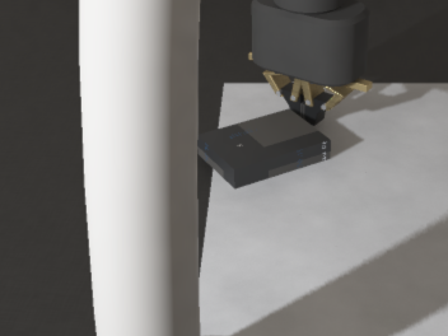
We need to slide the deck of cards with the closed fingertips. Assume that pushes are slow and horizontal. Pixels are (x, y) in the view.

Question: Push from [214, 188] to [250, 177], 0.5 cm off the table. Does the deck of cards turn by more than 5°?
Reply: Yes.
